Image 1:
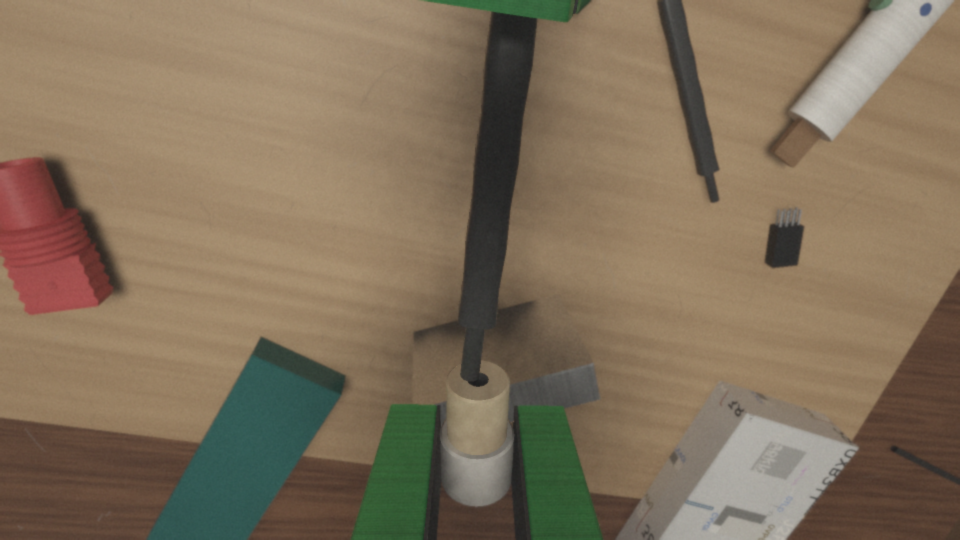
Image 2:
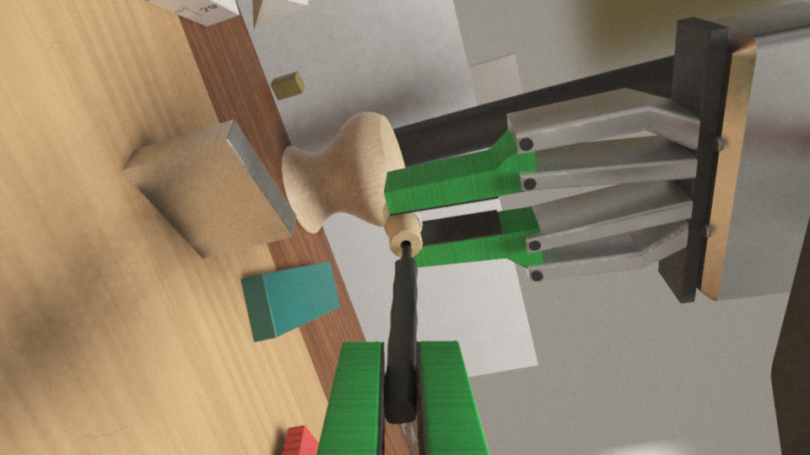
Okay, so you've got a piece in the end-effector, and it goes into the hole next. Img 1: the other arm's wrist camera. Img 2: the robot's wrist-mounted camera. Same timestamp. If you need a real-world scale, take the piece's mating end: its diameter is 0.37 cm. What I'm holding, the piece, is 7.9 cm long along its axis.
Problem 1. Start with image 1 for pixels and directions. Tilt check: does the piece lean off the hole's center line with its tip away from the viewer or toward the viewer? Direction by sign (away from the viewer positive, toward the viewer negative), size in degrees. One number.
-5
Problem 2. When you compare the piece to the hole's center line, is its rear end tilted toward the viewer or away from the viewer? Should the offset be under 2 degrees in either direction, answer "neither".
Away
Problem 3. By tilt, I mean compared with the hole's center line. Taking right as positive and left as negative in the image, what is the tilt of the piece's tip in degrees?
-5°
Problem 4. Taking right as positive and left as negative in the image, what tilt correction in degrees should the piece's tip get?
5°
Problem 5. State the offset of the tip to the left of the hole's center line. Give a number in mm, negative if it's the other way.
2
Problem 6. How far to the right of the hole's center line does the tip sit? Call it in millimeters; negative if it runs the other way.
-2
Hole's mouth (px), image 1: [477, 379]
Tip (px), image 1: [469, 376]
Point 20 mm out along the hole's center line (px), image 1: [479, 291]
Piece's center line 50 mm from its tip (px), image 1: [502, 107]
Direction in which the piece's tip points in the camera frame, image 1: [-0.10, 0.89, 0.44]
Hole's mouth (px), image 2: [405, 244]
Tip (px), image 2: [407, 249]
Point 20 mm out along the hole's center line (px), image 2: [410, 276]
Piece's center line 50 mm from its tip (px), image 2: [403, 333]
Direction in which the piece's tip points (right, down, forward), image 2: [0.04, -0.43, 0.90]
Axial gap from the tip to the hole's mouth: 1 mm
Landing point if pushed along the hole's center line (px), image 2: [406, 248]
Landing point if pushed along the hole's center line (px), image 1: [469, 379]
